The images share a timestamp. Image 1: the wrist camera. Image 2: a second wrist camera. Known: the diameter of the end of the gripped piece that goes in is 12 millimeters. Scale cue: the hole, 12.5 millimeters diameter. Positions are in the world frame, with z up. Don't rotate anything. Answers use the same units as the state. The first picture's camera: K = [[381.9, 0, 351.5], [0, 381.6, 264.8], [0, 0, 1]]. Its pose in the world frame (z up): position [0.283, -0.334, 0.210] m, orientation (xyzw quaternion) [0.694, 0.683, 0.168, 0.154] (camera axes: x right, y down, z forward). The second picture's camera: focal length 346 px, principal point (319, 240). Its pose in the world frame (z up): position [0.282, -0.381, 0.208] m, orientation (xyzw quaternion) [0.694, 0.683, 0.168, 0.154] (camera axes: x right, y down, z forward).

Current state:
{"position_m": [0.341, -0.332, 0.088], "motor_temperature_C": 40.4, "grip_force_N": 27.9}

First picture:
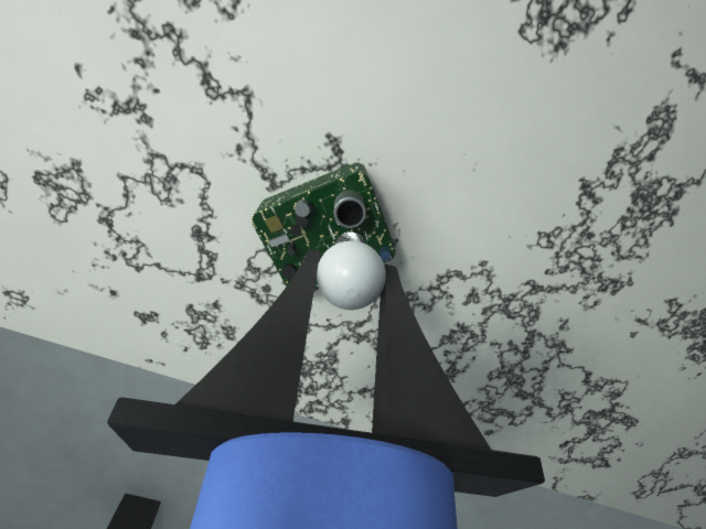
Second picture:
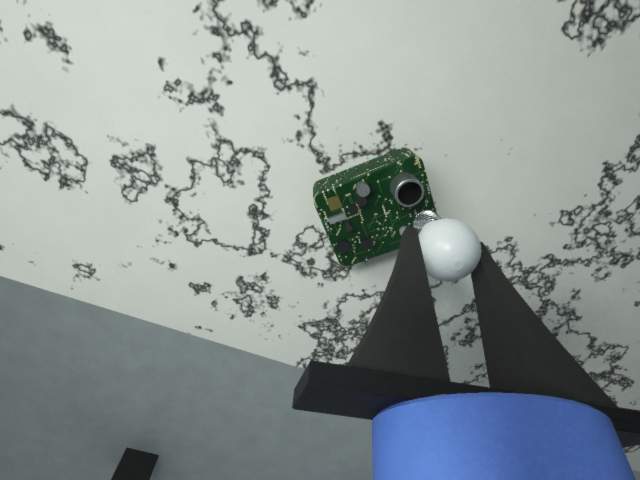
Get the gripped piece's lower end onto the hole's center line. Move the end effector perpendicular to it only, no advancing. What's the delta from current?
[-0.003, 0.001, 0.000]
